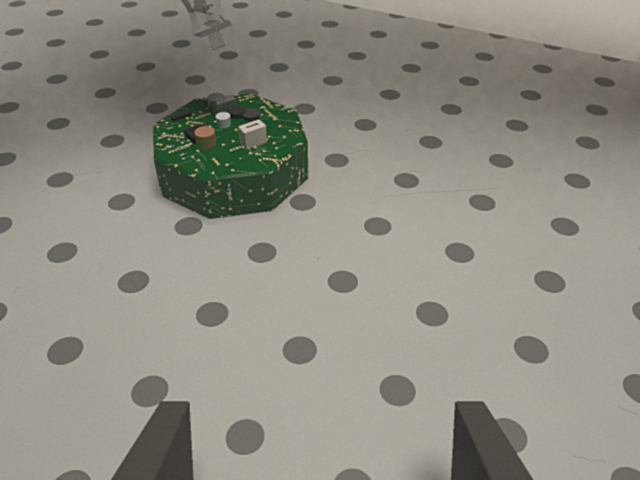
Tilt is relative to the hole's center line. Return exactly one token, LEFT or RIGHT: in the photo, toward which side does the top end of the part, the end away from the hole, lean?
LEFT
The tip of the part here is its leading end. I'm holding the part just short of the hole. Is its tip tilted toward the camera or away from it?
Toward the camera.
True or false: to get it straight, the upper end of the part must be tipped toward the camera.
True
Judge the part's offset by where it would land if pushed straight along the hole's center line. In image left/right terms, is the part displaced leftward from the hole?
Yes
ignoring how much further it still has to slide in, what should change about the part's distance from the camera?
make it closer
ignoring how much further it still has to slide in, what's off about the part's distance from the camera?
it's too far
